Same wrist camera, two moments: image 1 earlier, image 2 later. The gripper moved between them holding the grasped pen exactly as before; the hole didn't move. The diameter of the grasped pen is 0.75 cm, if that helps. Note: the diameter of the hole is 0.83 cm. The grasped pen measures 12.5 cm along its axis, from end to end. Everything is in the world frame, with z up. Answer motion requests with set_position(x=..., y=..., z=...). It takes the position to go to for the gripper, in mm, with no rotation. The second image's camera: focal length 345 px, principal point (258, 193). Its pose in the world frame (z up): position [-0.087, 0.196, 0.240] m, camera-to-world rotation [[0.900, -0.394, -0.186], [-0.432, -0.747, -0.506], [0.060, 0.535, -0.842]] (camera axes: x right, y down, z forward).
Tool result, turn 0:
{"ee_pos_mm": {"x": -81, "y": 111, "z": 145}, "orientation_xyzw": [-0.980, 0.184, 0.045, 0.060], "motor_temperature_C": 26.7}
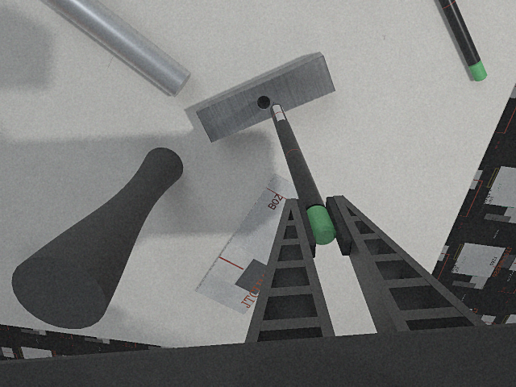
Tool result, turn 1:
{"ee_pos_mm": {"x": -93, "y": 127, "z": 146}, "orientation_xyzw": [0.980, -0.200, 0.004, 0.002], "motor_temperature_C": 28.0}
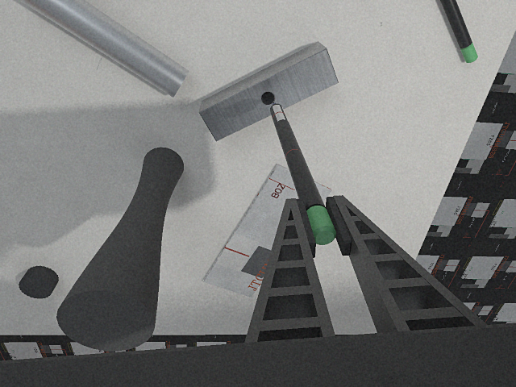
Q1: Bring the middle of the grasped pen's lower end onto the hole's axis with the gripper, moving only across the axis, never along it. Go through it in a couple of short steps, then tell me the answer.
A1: Now at {"x": -93, "y": 127, "z": 146}
Move by {"x": -3, "y": 0, "z": 0}
x: -93 - 3 = -96
y: 127 + 0 = 127
z: 146 + 0 = 146
Answer: set_position(x=-96, y=127, z=146)
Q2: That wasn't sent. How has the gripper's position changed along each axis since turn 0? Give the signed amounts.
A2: {"x": -12, "y": 16, "z": 1}
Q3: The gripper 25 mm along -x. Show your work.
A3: Now at {"x": -93, "y": 127, "z": 146}
Move by {"x": -25, "y": 0, "z": 0}
x: -93 - 25 = -118
y: 127 + 0 = 127
z: 146 + 0 = 146
Answer: set_position(x=-118, y=127, z=146)
